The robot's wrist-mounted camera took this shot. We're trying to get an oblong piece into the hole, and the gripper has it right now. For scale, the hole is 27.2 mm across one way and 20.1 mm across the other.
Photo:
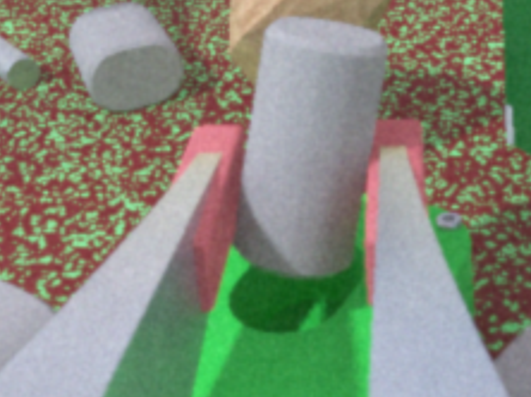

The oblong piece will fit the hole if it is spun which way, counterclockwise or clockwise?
clockwise
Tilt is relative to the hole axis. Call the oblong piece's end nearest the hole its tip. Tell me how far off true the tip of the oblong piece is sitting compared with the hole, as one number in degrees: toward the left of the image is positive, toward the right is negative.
16°
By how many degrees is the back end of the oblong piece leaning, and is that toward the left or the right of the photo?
16°, toward the right.
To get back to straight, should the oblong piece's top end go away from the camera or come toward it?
Toward
